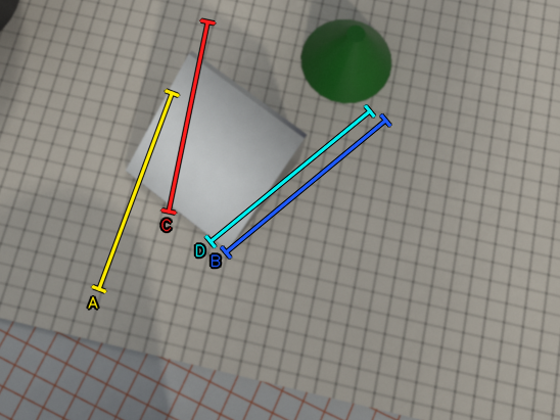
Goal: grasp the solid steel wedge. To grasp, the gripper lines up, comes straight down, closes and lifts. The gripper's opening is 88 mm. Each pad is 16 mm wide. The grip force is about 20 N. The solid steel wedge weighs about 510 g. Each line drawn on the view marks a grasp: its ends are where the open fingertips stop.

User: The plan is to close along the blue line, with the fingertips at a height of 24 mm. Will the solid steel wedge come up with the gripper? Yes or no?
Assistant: No
